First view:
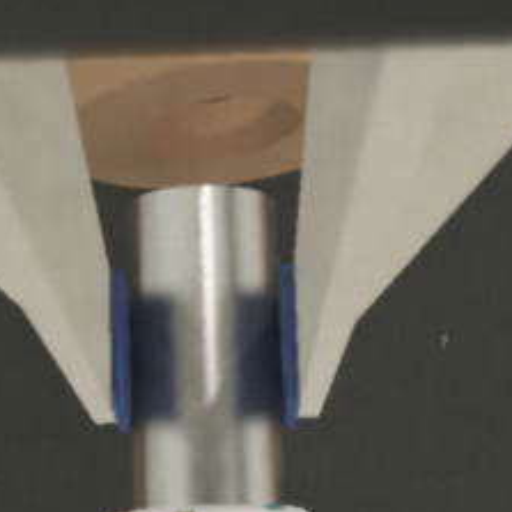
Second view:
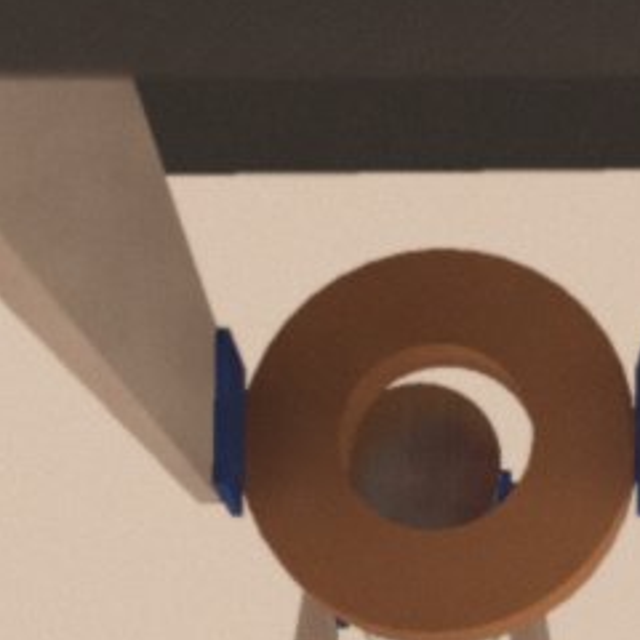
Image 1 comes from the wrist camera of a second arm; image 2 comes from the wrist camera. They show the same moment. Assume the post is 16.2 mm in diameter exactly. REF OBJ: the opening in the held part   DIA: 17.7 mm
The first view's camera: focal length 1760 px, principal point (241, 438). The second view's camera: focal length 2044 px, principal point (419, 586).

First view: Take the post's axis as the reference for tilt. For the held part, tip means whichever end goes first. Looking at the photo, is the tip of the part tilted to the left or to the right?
To the right.
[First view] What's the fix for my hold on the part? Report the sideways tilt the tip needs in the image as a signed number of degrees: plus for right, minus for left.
-6°
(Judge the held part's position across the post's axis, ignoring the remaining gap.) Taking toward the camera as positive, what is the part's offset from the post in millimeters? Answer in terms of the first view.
1.4 mm
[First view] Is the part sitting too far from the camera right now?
No
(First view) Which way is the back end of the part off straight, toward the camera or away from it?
Away from the camera, by 4°.
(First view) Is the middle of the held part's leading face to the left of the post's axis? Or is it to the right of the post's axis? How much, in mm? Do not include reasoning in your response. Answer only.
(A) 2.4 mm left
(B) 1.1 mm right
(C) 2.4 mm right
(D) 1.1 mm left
C
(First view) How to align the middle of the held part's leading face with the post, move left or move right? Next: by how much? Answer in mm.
left, 2.4 mm
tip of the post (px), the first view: (201, 206)
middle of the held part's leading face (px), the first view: (221, 129)
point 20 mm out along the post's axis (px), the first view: (195, 27)
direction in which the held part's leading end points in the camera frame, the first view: [0.13, 0.97, -0.19]
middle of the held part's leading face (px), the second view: (443, 457)
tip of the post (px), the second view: (419, 461)
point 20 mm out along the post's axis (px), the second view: (414, 412)
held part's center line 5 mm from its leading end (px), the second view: (437, 441)
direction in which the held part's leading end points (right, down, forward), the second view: [0.12, 0.22, 0.97]
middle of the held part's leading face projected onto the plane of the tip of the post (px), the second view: (443, 475)
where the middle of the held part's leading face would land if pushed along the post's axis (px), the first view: (223, 202)
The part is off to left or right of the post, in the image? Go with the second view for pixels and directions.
Right
